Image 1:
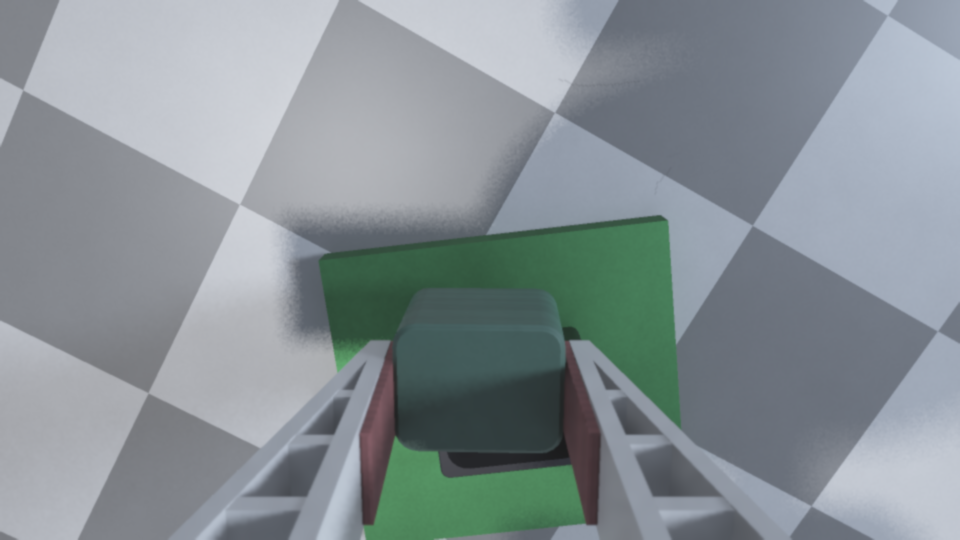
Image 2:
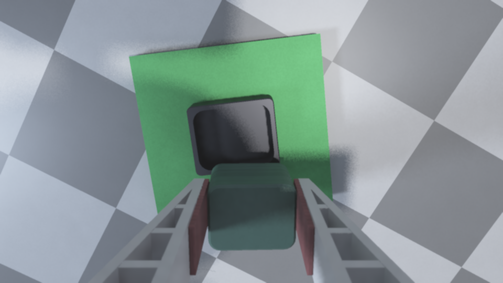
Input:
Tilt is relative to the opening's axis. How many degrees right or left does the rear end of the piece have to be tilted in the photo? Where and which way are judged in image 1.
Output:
2° right.
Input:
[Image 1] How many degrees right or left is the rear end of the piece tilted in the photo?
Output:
2° left.
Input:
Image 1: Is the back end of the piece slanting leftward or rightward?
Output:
It slants leftward.
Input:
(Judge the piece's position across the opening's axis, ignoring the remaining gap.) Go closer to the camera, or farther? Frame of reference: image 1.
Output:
Farther.
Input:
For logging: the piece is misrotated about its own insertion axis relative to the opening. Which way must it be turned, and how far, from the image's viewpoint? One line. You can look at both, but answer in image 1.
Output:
counterclockwise 7 degrees
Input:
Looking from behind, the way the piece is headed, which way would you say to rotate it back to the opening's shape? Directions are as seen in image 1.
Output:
Counterclockwise.
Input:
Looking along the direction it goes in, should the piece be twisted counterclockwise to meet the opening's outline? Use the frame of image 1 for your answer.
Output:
Yes.
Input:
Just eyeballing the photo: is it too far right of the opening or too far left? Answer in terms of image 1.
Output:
It's too far left.
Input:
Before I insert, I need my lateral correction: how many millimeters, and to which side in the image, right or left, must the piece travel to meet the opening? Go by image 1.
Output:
5.1 mm, right
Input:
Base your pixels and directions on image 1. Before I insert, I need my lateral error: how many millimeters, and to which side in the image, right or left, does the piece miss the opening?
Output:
5.1 mm, left
